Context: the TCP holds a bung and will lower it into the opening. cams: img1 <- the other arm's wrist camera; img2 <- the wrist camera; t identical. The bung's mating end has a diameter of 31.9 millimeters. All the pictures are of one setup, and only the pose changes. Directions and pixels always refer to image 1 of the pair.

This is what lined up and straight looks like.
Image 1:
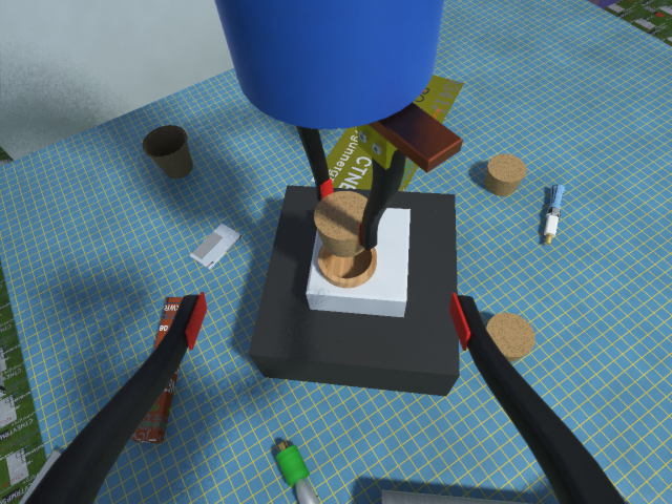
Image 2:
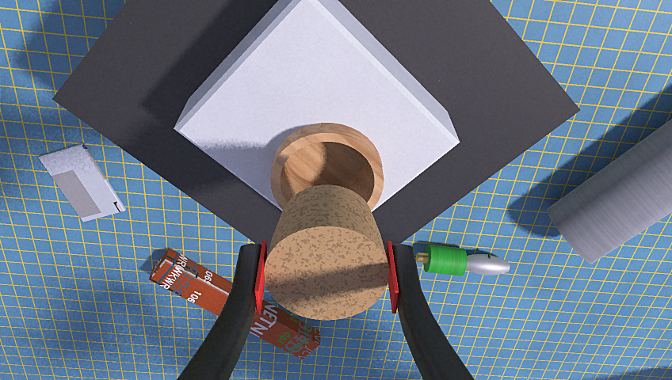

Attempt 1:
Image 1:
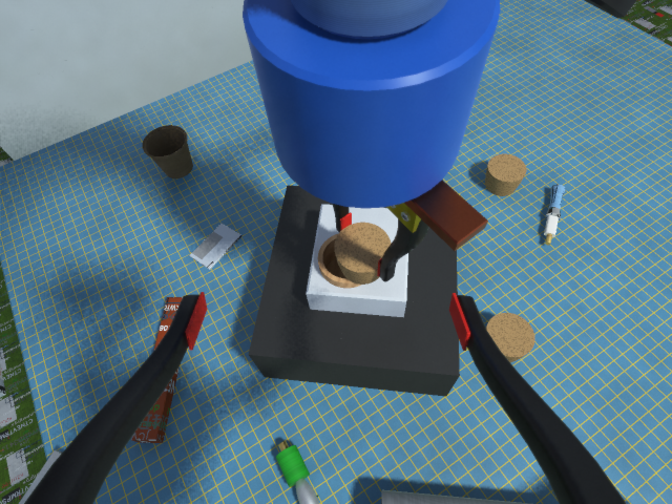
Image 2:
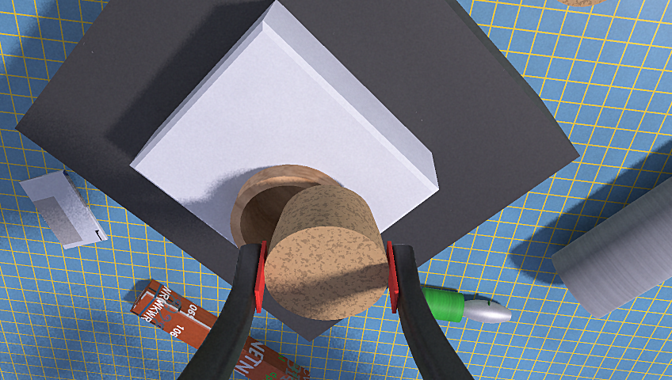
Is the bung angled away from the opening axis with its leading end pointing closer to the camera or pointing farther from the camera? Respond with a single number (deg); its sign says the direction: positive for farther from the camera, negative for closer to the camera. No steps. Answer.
+4.0
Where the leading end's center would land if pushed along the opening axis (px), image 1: [362, 265]
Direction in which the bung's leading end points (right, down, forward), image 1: [0.05, 0.46, 0.89]
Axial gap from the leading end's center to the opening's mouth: 1 mm

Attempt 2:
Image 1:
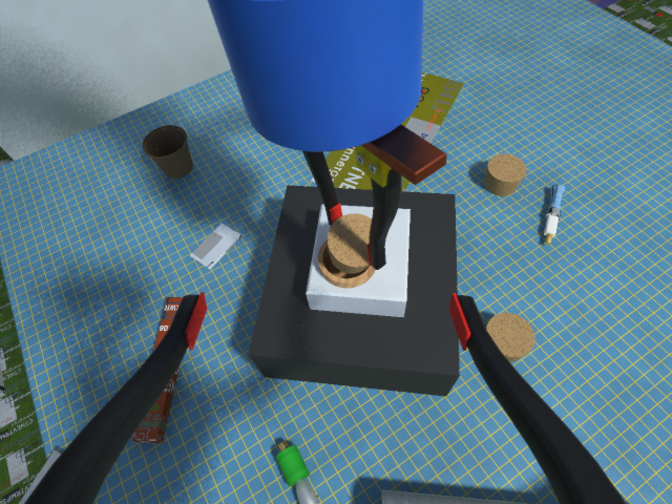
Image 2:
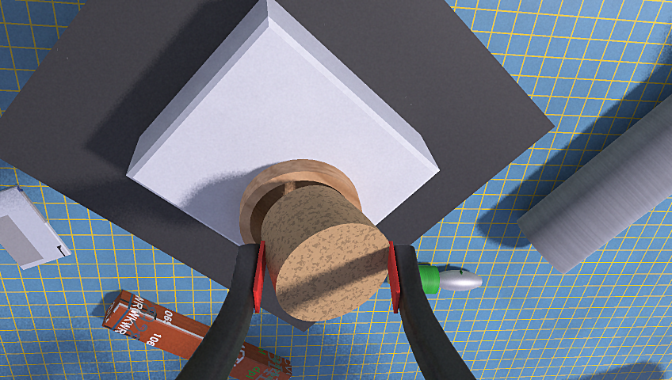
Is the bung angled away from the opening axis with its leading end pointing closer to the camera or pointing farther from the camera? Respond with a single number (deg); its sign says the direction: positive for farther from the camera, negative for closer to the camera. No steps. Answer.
+13.1
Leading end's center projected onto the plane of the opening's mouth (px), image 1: [351, 255]
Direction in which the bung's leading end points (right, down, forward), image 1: [-0.09, 0.32, 0.94]
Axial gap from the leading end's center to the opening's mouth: 4 mm
